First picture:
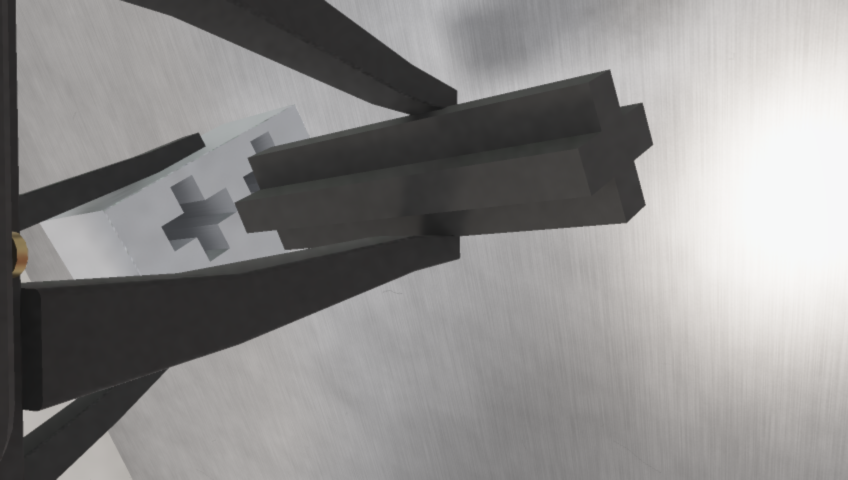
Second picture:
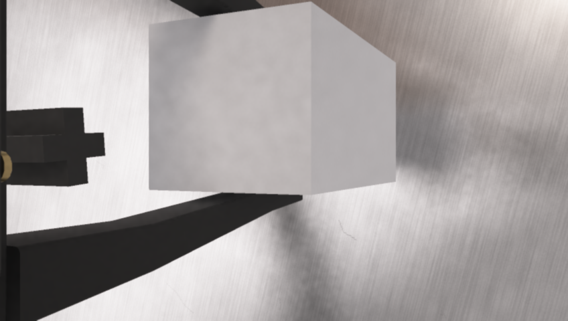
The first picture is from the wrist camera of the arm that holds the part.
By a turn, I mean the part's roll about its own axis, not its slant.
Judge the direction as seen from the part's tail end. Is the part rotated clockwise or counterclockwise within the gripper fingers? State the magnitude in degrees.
24° counterclockwise
